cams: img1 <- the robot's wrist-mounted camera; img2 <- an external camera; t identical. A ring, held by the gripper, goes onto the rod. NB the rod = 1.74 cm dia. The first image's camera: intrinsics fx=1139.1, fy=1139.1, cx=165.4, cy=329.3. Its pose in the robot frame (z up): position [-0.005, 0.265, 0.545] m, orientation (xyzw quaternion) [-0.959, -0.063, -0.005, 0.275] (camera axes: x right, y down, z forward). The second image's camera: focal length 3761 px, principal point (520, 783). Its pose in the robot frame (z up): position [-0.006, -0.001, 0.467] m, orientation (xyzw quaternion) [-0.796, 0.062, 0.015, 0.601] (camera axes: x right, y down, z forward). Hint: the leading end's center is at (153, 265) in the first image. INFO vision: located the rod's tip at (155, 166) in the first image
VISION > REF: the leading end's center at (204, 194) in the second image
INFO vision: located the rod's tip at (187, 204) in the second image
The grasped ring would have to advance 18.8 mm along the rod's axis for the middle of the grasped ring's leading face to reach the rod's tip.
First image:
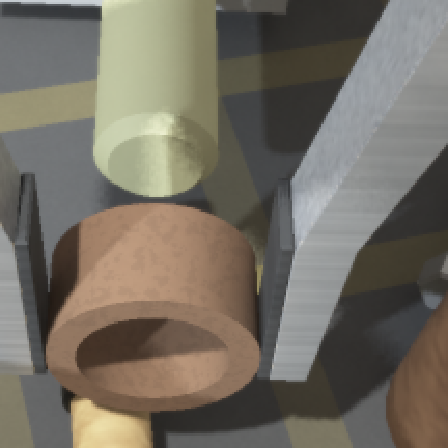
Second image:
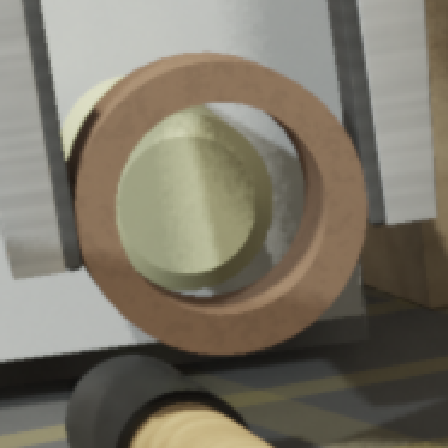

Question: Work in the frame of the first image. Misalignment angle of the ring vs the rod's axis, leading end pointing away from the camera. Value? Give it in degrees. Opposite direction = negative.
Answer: +1
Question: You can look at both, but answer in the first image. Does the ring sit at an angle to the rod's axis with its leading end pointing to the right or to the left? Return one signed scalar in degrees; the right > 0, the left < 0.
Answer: 0
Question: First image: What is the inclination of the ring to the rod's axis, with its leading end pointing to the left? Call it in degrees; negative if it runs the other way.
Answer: 0
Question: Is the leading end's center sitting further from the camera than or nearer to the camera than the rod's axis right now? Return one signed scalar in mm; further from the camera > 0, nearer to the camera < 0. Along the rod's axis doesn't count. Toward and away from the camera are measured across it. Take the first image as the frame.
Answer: -3.0
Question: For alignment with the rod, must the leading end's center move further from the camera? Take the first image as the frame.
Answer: Yes
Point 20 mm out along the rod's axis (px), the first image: (153, 286)
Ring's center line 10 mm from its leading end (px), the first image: (153, 332)
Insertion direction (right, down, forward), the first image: [0.01, -0.85, 0.53]
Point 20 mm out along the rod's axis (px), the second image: (210, 228)
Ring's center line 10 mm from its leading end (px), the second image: (216, 204)
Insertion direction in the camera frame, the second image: [-0.19, -0.25, 0.95]
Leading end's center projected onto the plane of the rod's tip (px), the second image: (182, 174)
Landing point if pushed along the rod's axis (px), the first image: (156, 152)
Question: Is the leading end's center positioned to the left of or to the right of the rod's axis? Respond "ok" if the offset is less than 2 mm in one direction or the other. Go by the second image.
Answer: ok
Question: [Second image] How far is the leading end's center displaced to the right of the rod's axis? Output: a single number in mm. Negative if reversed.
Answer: -0.4
